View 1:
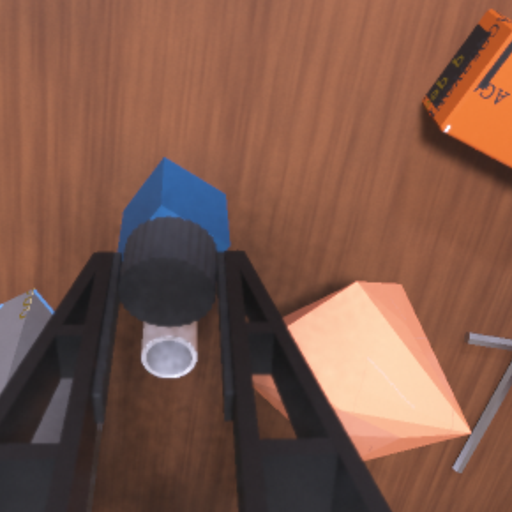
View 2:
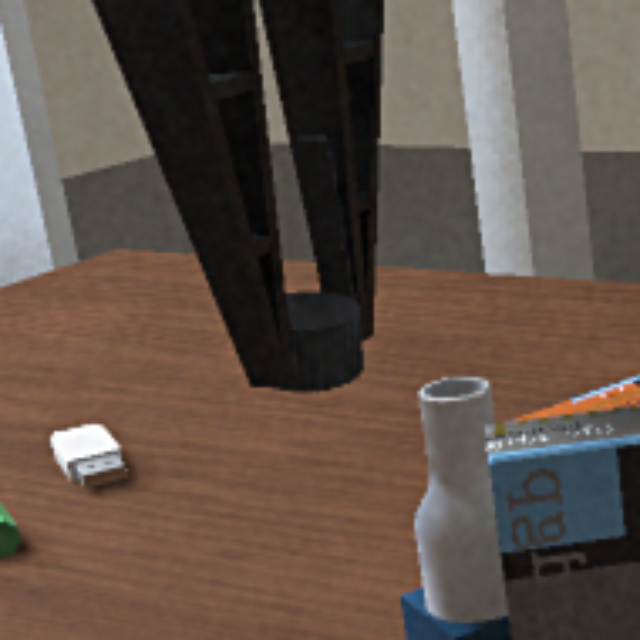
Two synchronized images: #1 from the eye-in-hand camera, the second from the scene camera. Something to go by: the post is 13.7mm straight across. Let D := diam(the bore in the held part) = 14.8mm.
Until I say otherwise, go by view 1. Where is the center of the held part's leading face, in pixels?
(171, 252)
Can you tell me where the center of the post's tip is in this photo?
(169, 358)
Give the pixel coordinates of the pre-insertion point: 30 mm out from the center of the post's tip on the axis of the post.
(165, 457)
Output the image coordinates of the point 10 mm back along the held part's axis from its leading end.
(167, 283)
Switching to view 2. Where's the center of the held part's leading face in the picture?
(311, 370)
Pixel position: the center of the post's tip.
(454, 388)
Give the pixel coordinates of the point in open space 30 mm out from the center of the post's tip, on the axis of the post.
(434, 236)
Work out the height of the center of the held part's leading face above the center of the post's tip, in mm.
1.6 mm
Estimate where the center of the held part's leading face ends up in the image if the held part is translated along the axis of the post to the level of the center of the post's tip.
(312, 378)
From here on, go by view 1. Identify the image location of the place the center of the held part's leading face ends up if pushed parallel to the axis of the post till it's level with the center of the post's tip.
(171, 248)
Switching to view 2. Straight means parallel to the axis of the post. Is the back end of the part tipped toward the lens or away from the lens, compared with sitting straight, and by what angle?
Toward the lens, 7°
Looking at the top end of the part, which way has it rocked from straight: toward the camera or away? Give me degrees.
Toward the camera, 7°
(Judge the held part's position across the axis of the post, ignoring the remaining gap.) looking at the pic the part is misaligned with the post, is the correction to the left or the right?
to the right
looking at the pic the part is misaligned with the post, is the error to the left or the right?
to the left
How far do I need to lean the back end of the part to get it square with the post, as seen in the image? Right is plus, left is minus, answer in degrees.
-4°
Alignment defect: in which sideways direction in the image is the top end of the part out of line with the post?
Right
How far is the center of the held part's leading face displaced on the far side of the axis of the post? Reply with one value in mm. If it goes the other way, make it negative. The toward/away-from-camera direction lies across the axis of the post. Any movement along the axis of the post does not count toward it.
18.9
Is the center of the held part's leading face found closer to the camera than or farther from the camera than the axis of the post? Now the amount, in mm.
Farther, 18.9 mm
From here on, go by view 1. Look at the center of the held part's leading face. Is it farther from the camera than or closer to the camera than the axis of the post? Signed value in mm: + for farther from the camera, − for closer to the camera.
-32.4
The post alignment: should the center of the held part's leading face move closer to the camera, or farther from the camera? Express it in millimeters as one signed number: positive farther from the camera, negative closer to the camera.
32.4
